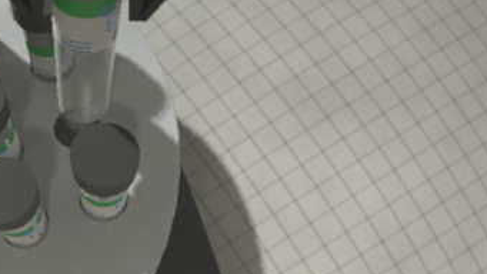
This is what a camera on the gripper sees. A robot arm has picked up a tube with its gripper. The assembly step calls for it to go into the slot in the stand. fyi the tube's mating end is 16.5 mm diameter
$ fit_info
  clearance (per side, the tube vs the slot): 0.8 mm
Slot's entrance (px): (77, 127)
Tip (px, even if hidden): (83, 102)
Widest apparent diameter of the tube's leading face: 45 px
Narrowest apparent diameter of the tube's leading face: 38 px
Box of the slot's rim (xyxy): [53, 106, 100, 149]
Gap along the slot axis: 27 mm
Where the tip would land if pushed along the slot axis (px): (85, 132)
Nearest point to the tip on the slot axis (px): (73, 97)

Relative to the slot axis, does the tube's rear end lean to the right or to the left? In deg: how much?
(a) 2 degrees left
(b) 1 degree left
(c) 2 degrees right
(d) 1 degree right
c

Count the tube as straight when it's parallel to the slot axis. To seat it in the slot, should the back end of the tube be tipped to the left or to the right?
left

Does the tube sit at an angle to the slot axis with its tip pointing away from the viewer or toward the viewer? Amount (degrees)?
Toward, 2 degrees

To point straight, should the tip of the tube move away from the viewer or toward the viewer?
away

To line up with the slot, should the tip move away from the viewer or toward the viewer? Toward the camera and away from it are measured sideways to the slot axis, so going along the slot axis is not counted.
Away

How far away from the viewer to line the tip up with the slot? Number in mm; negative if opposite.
2
